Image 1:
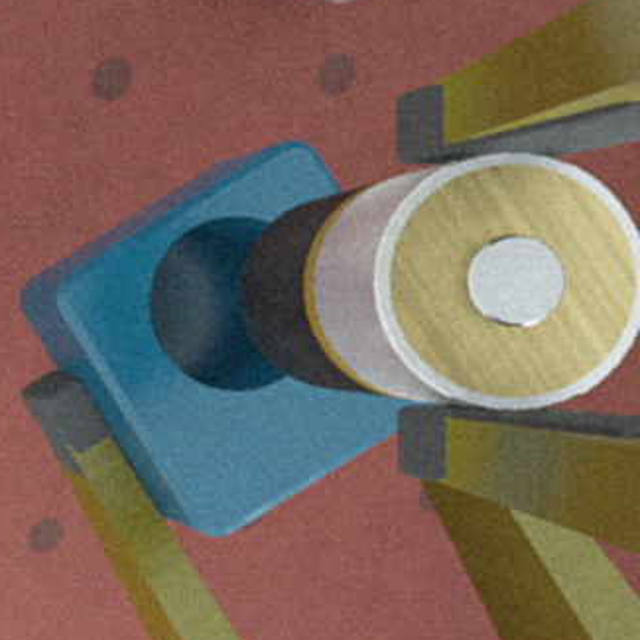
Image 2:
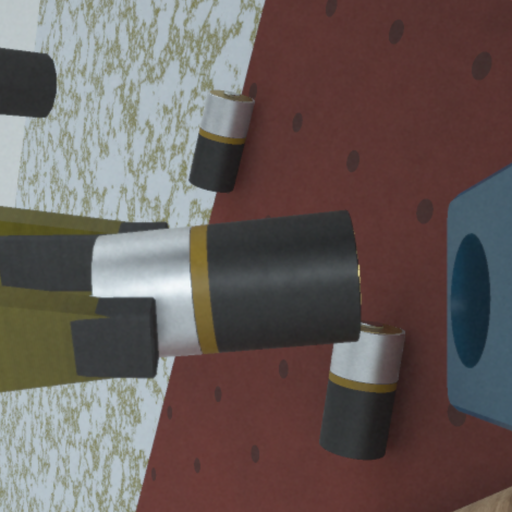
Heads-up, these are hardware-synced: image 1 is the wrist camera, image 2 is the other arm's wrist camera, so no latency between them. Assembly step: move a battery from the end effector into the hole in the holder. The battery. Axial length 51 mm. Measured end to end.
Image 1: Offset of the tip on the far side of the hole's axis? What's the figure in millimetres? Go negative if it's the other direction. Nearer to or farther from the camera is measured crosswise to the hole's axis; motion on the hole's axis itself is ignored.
5

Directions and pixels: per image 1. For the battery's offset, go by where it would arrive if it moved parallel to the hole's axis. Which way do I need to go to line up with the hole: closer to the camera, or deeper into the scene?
Closer to the camera.

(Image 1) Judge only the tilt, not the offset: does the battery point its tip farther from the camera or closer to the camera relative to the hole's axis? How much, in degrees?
farther, 6°

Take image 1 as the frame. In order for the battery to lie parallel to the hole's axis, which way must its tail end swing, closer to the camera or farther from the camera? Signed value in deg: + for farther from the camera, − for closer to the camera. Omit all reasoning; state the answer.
6
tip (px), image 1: (338, 293)
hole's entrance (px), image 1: (236, 303)
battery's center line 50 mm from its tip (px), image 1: (511, 280)
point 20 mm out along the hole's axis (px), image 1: (291, 301)
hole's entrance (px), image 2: (468, 300)
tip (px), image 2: (353, 275)
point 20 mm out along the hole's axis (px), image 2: (364, 301)
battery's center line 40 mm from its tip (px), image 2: (153, 294)
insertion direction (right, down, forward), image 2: [0.99, 0.00, -0.10]
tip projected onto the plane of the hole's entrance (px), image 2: (471, 275)
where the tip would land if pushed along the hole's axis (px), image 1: (271, 296)
